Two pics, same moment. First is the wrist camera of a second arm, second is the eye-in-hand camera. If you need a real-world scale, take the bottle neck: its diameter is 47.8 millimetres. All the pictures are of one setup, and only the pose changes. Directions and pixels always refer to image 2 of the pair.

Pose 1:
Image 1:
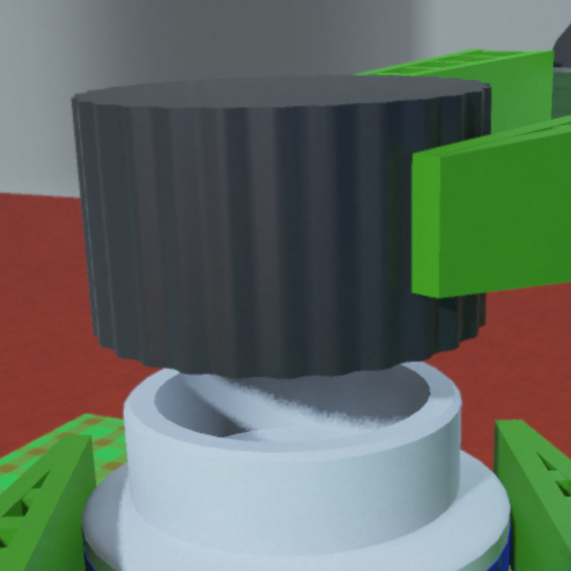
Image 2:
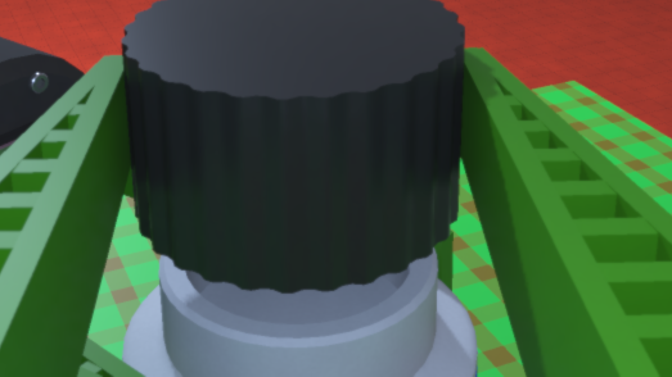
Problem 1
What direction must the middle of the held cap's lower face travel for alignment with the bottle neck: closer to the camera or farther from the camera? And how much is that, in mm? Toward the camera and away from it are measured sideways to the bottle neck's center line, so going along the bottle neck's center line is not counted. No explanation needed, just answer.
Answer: 0.0 mm
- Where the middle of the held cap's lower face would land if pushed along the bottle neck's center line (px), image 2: x=298, y=253
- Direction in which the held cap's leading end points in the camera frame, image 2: [0.02, 0.94, 0.33]

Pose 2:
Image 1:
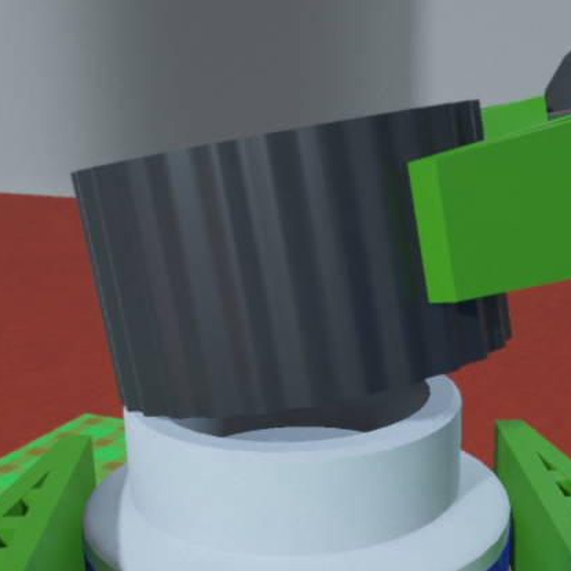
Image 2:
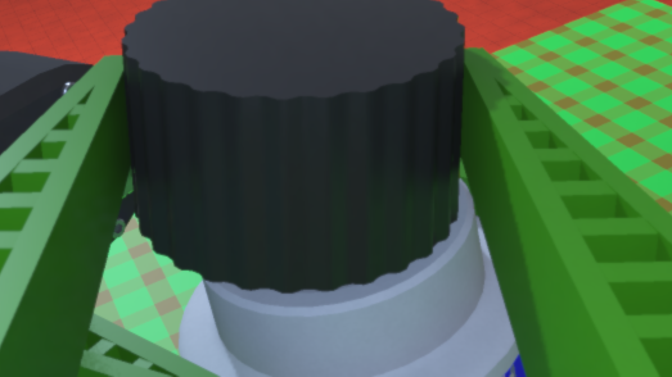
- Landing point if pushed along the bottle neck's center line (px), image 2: x=303, y=223
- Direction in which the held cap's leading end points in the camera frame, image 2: [0.02, 0.94, 0.33]

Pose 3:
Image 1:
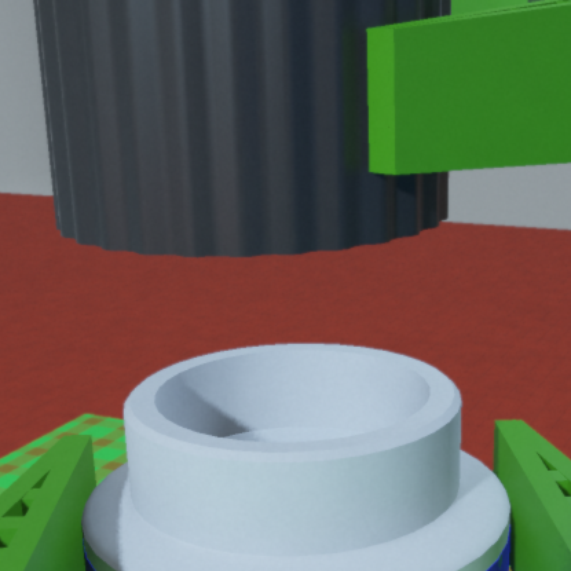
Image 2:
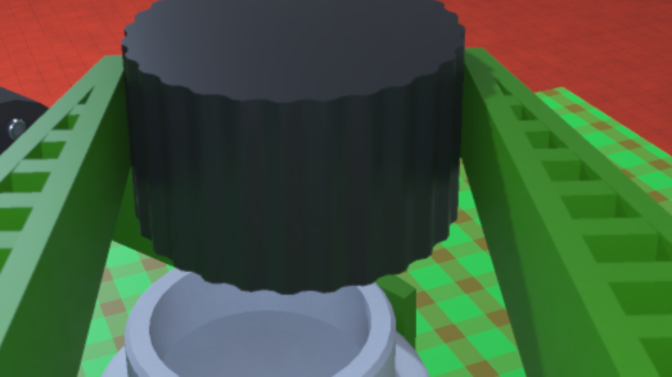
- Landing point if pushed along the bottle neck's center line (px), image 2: x=299, y=316
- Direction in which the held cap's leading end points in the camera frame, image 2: [0.02, 0.94, 0.34]

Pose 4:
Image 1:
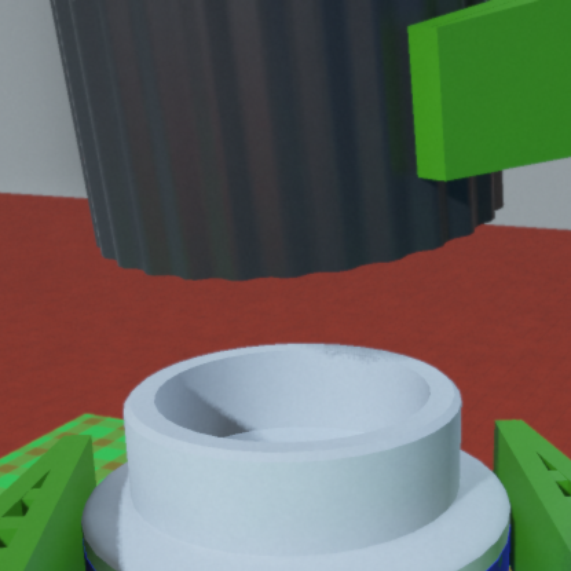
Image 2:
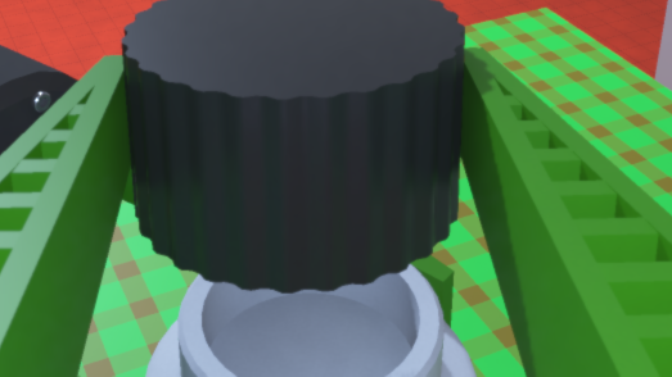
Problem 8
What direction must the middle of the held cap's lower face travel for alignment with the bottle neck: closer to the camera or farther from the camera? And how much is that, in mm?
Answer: Farther, 0.4 mm
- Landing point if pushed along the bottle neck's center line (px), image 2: x=297, y=313
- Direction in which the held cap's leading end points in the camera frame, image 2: [0.02, 0.94, 0.33]
